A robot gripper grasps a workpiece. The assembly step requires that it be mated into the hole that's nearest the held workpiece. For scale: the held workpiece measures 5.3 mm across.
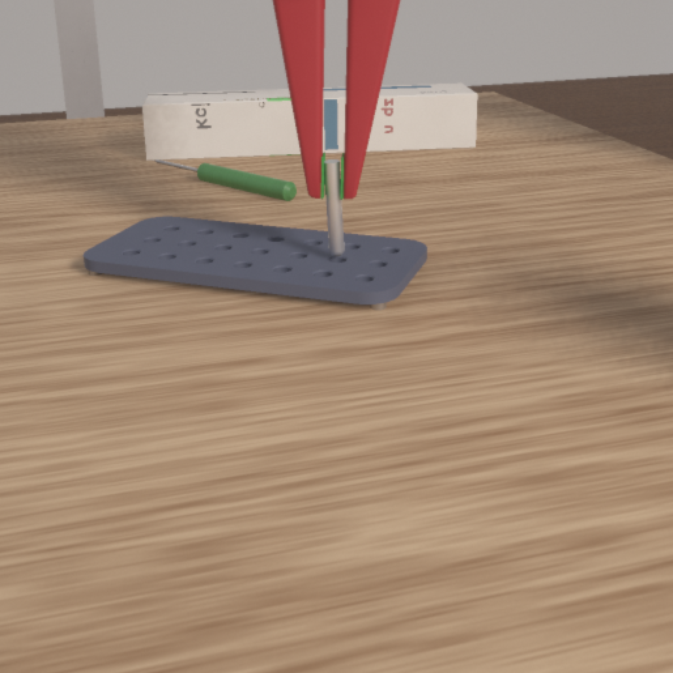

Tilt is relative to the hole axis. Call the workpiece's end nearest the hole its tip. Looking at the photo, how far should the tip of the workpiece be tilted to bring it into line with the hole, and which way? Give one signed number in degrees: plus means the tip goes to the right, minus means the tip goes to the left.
-2.2°
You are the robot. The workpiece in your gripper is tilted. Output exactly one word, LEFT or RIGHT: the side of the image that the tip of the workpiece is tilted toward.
RIGHT
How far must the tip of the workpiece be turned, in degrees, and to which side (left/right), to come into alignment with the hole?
2.2 degrees, left
